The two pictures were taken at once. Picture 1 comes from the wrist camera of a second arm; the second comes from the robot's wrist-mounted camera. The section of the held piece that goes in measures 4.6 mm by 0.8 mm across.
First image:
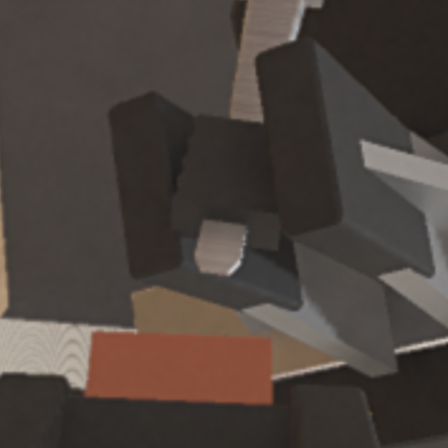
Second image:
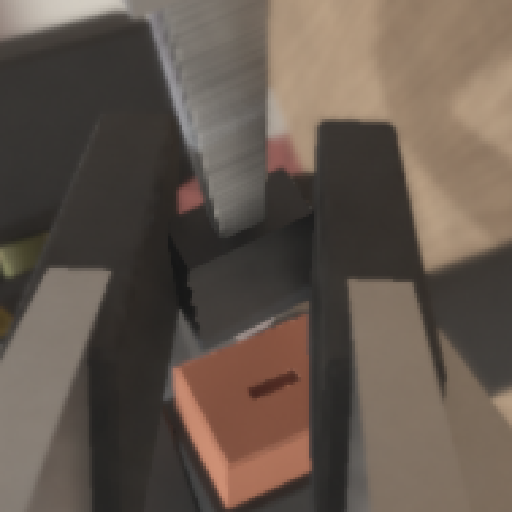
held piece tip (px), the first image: (214, 271)
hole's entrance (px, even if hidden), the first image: (182, 366)
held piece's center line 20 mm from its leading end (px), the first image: (244, 140)
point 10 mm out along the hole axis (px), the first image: (187, 278)
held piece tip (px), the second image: (253, 330)
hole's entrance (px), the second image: (273, 384)
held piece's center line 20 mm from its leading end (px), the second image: (238, 219)
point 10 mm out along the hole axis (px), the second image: (275, 324)
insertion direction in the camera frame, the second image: [0.00, 0.73, 0.68]
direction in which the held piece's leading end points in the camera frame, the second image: [0.07, 0.60, 0.80]
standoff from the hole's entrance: 11 mm
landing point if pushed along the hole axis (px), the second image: (252, 399)
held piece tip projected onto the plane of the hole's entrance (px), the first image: (210, 370)
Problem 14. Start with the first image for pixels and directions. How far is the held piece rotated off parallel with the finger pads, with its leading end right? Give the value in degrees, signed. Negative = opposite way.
-3
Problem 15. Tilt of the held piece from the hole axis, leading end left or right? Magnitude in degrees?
8 degrees left
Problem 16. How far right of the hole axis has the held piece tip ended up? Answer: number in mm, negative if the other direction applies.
3
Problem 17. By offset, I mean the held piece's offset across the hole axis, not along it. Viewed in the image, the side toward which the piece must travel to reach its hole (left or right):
Left
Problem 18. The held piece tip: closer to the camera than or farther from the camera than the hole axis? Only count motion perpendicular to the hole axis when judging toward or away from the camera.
farther
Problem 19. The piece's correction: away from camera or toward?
Toward the camera.
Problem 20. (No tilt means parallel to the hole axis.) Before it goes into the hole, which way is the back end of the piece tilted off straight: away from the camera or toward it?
The back end is tilted 7° away from the camera.
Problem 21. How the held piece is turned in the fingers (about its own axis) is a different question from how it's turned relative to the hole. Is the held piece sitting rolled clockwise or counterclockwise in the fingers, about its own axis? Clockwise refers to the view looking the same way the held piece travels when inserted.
counterclockwise
